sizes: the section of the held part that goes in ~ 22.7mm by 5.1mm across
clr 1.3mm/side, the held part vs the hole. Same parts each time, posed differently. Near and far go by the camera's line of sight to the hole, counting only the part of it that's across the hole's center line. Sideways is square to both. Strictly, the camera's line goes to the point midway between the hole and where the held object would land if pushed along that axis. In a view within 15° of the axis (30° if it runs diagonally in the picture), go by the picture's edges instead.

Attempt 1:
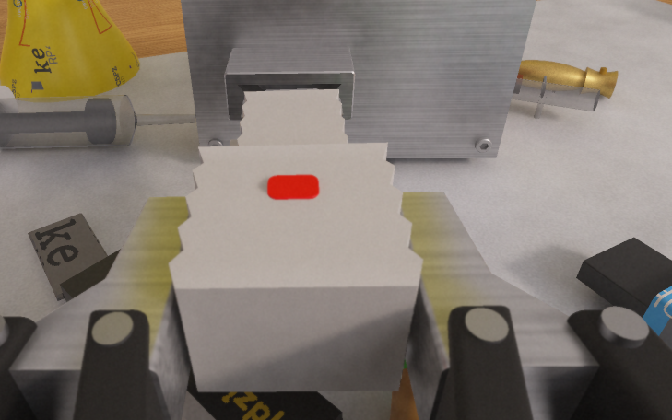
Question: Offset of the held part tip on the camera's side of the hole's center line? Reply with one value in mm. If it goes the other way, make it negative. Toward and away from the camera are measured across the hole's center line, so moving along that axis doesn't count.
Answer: 6.2
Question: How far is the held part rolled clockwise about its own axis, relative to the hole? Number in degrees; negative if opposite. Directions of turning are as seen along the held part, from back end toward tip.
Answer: -1
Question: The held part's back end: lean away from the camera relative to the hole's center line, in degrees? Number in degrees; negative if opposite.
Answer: 1
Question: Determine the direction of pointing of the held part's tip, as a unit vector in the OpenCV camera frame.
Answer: [0.02, -0.59, 0.81]

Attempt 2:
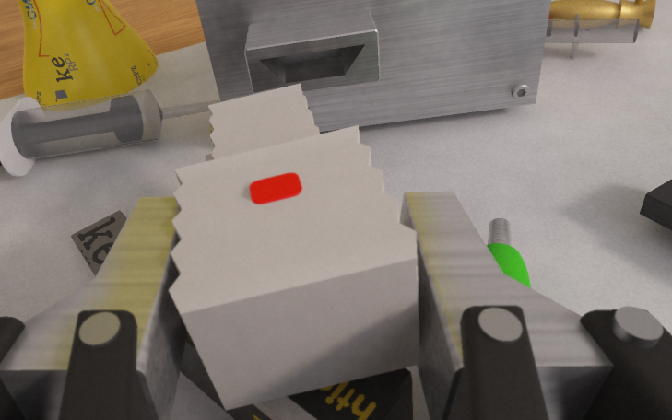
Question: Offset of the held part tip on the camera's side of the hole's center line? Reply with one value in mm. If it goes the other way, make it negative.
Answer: -2.8
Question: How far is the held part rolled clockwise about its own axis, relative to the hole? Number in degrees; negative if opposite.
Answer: -2
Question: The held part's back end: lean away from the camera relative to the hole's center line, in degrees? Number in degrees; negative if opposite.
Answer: -1
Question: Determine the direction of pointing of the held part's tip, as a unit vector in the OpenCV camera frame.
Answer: [-0.13, -0.57, 0.81]

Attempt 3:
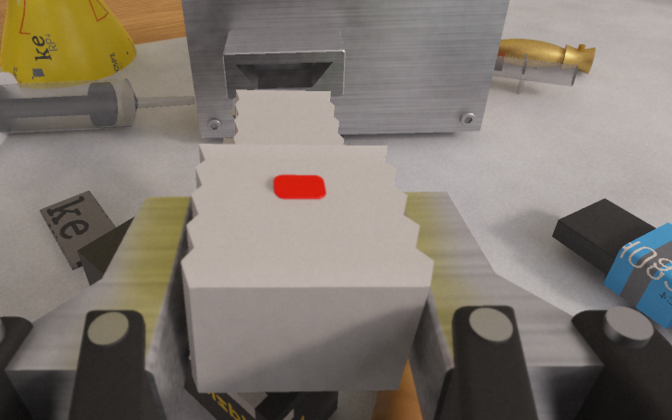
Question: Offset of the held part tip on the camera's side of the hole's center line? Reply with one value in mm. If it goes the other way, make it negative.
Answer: 5.4
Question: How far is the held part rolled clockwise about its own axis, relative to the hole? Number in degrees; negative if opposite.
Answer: 4
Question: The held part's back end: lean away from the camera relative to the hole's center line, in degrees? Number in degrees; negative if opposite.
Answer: 0
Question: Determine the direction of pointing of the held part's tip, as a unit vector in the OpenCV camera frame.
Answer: [-0.04, -0.59, 0.81]

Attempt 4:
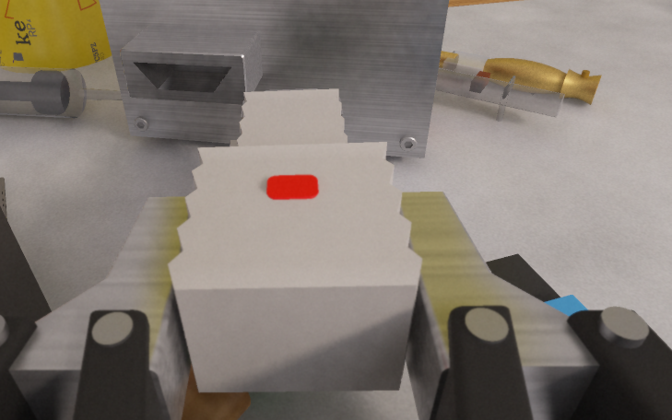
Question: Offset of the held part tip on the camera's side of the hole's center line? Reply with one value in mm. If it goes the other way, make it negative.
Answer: 16.9
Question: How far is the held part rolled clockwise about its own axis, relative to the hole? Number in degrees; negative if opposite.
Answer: -1
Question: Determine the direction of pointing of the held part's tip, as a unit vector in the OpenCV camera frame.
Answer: [0.02, -0.59, 0.81]

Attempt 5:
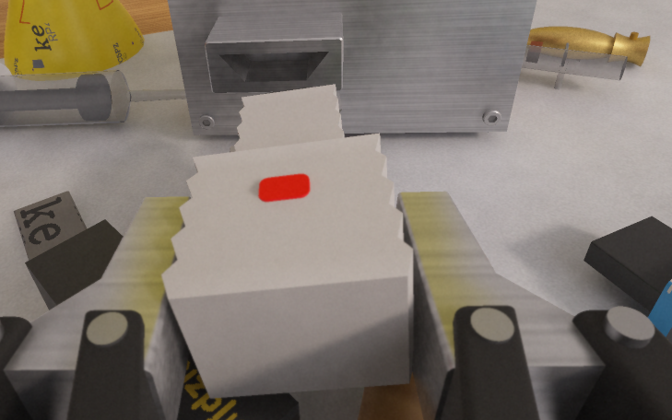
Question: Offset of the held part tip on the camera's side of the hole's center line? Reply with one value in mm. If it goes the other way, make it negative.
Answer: -2.8
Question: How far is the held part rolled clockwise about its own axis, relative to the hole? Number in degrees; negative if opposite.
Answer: -5
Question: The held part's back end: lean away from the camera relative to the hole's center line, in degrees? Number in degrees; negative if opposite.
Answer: -2
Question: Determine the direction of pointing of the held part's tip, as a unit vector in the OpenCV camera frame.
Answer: [0.02, -0.59, 0.81]

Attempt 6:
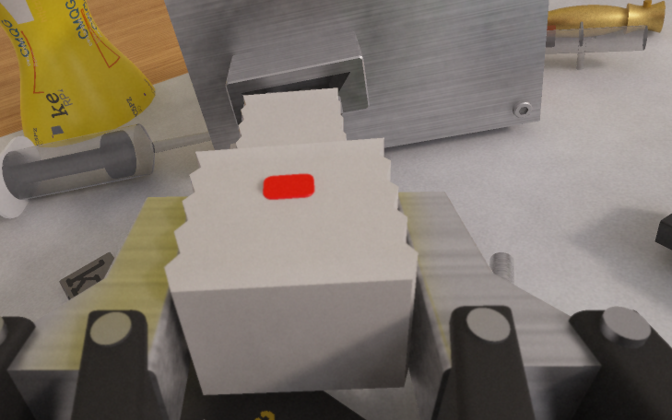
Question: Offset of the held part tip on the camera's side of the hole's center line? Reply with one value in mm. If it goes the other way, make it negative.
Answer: 1.3
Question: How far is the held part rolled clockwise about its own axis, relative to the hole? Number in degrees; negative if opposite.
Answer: 7
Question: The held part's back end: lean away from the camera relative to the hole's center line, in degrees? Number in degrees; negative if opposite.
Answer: 1
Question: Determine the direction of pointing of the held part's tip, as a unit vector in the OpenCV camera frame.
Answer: [0.02, -0.58, 0.81]

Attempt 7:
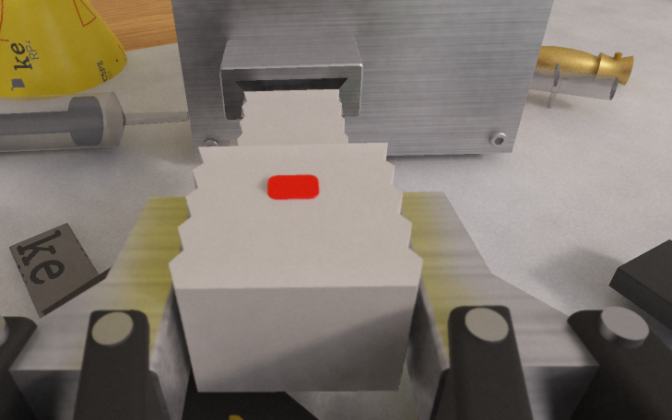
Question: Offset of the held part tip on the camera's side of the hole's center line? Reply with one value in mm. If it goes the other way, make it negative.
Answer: 0.0
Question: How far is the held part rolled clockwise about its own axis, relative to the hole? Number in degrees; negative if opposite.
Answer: 0
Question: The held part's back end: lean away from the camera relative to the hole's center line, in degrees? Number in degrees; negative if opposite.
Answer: 0
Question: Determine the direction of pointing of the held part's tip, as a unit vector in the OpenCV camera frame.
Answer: [0.02, -0.59, 0.81]

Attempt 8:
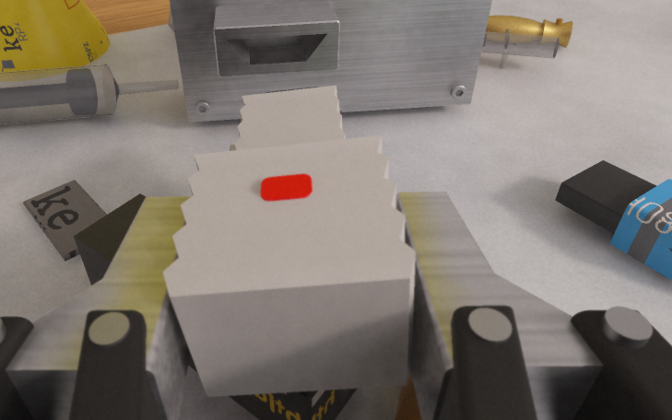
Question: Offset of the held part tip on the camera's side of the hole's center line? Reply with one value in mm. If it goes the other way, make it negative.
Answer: -2.8
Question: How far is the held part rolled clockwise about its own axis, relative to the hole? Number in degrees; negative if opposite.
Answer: -5
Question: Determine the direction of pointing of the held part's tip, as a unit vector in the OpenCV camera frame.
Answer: [0.02, -0.59, 0.81]
